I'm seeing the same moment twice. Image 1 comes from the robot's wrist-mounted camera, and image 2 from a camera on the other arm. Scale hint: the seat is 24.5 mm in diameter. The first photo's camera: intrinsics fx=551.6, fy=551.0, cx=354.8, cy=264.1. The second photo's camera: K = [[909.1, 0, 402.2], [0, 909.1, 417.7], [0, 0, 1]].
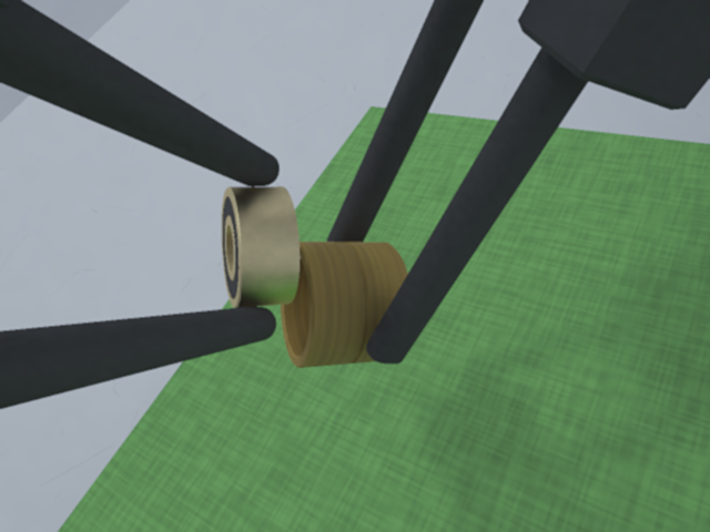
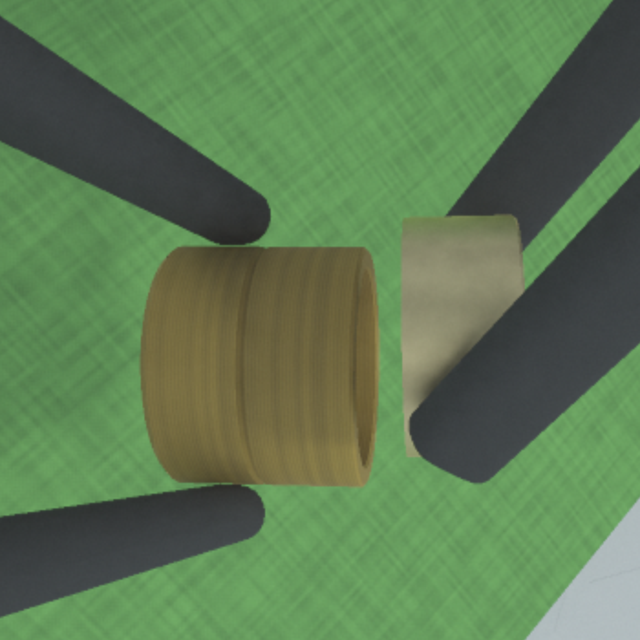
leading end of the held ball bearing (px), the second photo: [405, 338]
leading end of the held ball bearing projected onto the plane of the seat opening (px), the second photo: [346, 338]
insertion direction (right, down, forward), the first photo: [0.93, -0.01, 0.36]
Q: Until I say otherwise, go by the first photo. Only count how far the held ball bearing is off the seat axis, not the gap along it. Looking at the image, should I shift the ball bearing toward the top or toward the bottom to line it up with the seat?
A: Shift it toward the bottom of the image.
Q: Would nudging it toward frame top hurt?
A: Yes
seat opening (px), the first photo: [294, 304]
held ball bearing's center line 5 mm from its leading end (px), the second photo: [454, 337]
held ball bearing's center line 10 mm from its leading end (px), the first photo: [235, 247]
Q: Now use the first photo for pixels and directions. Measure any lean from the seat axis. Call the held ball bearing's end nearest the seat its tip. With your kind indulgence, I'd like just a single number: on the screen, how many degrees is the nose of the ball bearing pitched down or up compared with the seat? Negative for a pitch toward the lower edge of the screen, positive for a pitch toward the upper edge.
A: +3°
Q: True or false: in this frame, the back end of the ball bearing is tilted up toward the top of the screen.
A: False
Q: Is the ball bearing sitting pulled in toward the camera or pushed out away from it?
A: Pulled in toward the camera, 15.4 mm.
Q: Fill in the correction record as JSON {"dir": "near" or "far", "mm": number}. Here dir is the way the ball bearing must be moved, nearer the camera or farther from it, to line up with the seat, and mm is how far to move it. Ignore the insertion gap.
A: {"dir": "far", "mm": 15.4}
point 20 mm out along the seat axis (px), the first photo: [207, 308]
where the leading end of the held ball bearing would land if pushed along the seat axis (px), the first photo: [312, 245]
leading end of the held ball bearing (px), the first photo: [283, 245]
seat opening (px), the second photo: [367, 368]
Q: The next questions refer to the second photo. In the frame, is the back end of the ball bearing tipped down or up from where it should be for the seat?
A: up
